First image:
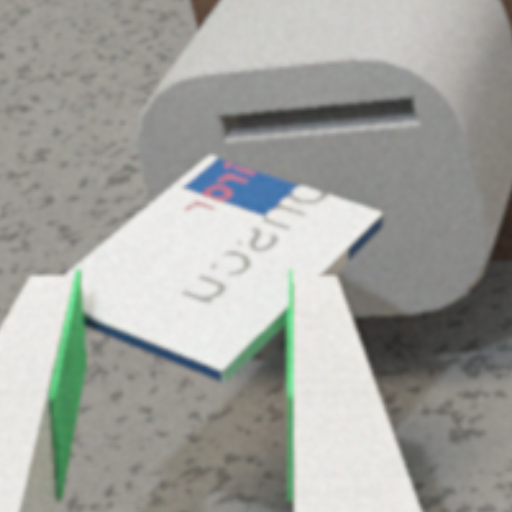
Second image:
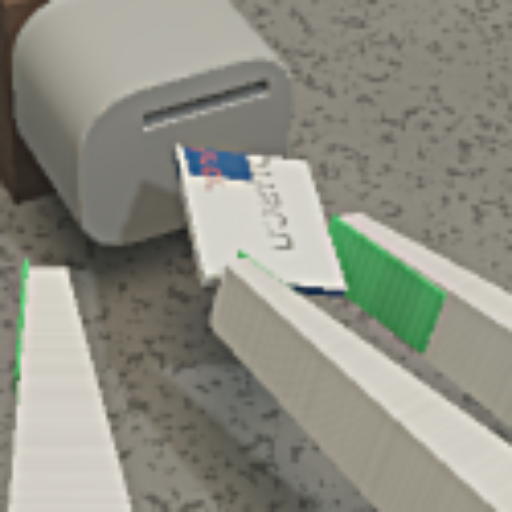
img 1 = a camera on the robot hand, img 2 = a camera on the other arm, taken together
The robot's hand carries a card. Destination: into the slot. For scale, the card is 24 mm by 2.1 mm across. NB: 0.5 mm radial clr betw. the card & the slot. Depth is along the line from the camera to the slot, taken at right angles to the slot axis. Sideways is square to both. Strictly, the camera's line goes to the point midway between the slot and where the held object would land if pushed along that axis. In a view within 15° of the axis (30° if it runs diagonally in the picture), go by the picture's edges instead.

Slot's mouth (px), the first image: [316, 120]
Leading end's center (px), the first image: [295, 190]
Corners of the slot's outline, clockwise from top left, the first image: [219, 117], [411, 99], [416, 122], [225, 139]
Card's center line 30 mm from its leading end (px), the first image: [141, 328]
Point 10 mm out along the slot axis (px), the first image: [294, 159]
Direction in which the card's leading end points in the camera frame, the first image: [0.55, -0.50, 0.67]
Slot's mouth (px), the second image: [207, 104]
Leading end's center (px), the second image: [240, 157]
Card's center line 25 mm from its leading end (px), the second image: [266, 256]
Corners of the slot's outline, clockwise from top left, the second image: [144, 115], [269, 80], [268, 93], [144, 129]
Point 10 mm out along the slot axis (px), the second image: [233, 137]
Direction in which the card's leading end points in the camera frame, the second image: [-0.10, -0.67, 0.73]
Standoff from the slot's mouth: 13 mm
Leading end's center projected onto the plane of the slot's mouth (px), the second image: [207, 116]
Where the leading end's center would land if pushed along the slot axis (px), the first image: [321, 139]

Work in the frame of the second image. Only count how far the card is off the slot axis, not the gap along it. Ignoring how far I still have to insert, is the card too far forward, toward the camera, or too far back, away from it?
It's too far back.

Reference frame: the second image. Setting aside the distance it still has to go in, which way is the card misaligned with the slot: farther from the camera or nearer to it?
Farther

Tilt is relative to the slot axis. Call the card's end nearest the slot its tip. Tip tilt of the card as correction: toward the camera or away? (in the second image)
As correction, the tip should be tilted 9.9° toward the camera.

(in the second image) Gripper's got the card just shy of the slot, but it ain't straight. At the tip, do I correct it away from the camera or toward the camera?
Toward

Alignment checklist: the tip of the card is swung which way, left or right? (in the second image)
right

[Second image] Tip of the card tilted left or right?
Right

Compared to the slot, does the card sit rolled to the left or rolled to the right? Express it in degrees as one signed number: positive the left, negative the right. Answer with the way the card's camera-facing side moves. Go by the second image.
-13.4

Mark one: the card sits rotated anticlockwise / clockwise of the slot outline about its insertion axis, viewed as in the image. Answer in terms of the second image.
clockwise
